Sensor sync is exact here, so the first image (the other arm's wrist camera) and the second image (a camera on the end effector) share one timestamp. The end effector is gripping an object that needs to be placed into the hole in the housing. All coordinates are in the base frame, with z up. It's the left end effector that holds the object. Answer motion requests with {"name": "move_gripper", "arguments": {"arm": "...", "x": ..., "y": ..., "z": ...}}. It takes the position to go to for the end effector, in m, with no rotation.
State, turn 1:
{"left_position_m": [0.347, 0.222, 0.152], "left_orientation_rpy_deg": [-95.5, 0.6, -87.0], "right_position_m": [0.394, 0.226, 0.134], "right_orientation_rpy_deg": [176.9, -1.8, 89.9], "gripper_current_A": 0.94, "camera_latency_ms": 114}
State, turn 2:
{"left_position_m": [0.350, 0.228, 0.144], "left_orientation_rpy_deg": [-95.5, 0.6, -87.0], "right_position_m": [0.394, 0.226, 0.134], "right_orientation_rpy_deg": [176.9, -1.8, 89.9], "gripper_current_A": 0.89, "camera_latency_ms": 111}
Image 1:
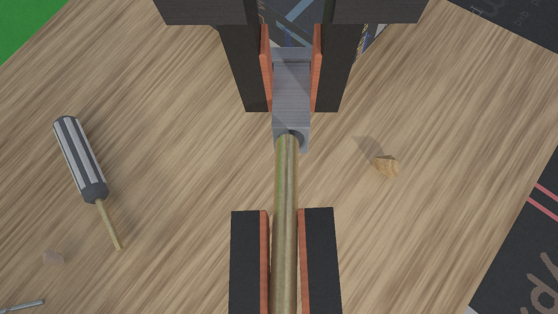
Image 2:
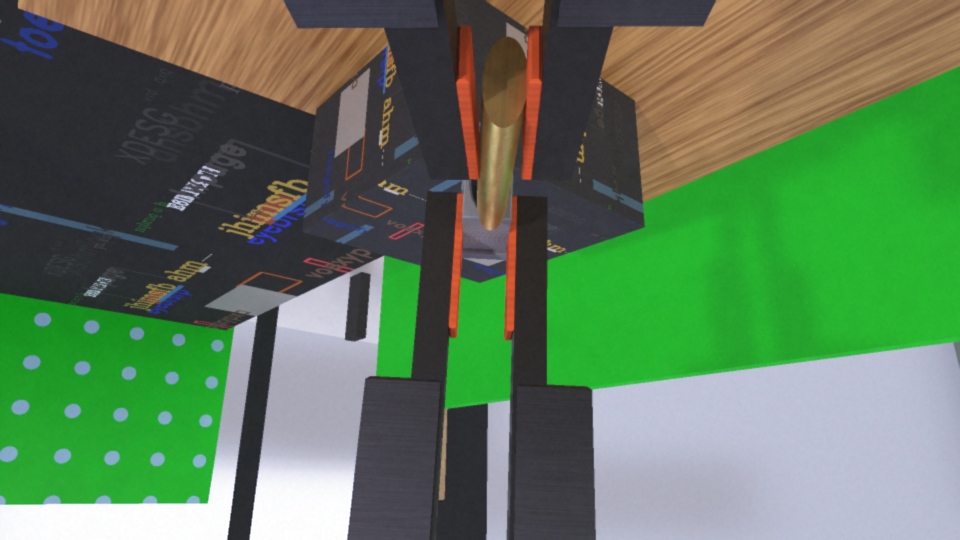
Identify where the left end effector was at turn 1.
[0.347, 0.222, 0.152]
